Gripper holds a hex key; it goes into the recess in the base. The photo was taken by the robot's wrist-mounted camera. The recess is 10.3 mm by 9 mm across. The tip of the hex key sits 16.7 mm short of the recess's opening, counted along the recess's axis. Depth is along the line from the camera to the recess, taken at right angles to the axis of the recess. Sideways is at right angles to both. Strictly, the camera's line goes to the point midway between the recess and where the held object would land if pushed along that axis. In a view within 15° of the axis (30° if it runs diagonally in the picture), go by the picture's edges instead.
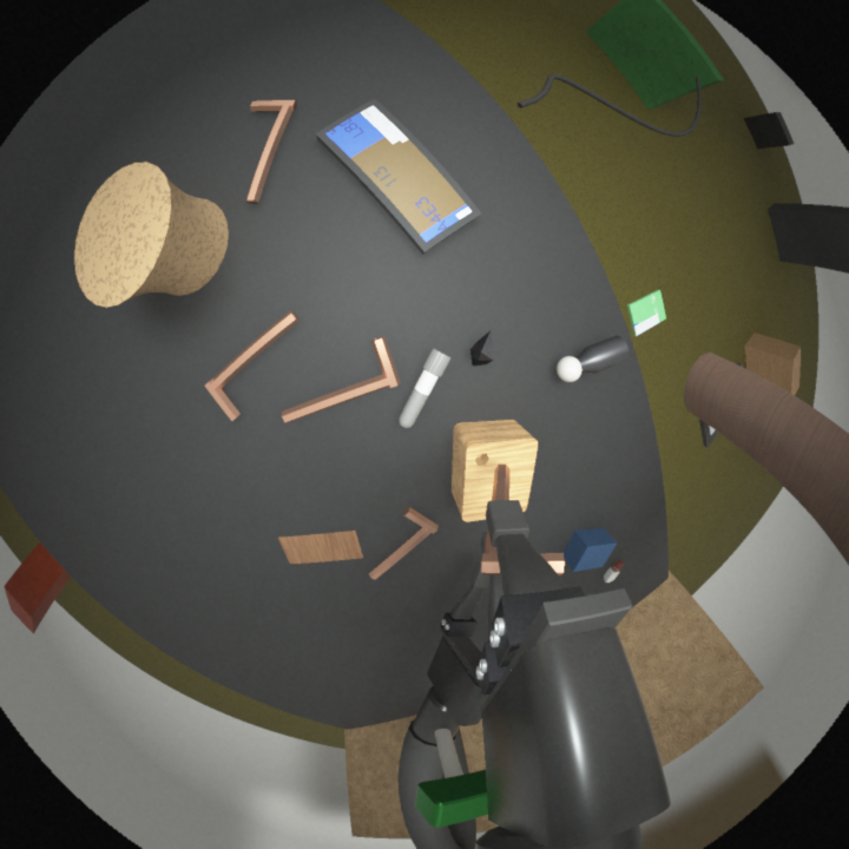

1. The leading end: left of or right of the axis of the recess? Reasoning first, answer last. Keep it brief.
Leading end at [502, 469], recess at [482, 459]
Gap along the axis ≈ 16.7 mm
Pushed straight in, it lands at [493, 456]
Its miss has a component of 10.9 px right
Scale that way ≈ 1.51 px/mm
Offset = 10.9 / 1.51 = 7.2 mm
So: right
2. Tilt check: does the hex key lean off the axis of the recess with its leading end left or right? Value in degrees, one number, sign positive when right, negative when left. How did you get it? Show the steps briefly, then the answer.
Leading end at [502, 469]
50 mm back along its center line: [498, 519]
If it were straight, that would be at [537, 518]
The difference has a component of 32.7 px left
At about 2.04 px/mm, that's 32.7 / 2.04 = 16.0 mm
Its rear end leans asin(16.0 / 50) = 19° that way, so its leading end points right
So: 19
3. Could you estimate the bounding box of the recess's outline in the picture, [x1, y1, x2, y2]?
[475, 453, 489, 465]
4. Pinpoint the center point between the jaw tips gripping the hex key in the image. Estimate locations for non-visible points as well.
[499, 523]
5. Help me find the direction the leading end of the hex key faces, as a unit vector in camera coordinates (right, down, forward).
[0.25, -0.37, 0.89]
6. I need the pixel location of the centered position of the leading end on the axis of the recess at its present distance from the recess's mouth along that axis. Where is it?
[490, 472]
